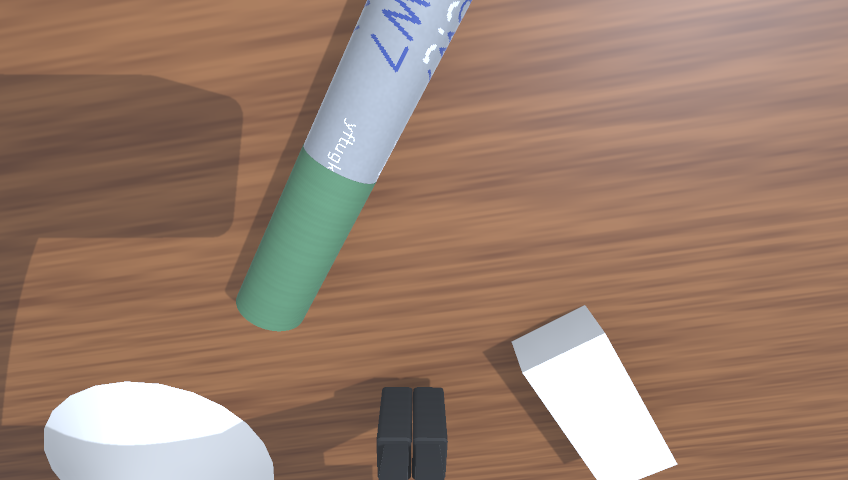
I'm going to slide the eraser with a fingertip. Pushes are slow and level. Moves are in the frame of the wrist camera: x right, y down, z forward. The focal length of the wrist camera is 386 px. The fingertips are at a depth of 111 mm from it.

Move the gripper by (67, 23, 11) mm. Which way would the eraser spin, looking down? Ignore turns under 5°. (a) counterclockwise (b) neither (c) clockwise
a

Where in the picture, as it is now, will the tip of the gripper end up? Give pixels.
(625, 463)

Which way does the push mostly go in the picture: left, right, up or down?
right

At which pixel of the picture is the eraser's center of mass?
(595, 404)

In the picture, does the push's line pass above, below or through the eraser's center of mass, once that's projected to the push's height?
Below it

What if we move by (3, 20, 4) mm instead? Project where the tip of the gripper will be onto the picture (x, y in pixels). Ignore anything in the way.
(421, 467)
